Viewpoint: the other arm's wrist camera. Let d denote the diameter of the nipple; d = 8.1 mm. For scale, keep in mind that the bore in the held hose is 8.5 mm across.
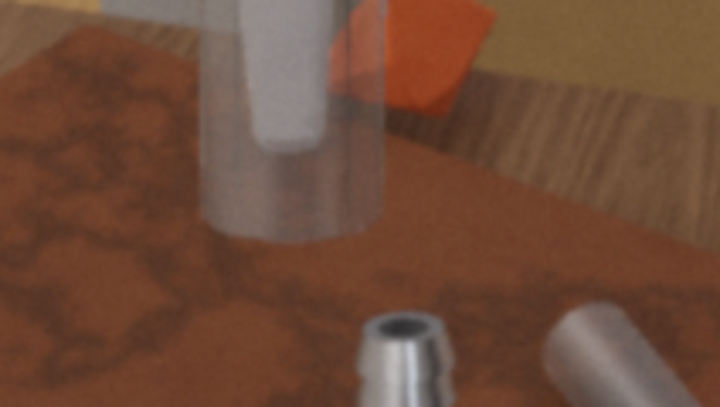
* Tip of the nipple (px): [403, 327]
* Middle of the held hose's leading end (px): [292, 216]
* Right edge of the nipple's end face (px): [443, 325]
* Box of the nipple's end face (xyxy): [363, 312, 443, 343]
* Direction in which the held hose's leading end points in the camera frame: [-0.02, 0.98, 0.19]
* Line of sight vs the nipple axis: 68°
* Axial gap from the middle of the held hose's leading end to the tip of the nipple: 9 mm
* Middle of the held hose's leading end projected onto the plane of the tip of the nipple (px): [298, 331]
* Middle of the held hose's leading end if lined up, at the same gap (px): [400, 212]

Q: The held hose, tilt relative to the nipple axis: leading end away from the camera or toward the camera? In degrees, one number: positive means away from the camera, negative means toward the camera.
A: -2
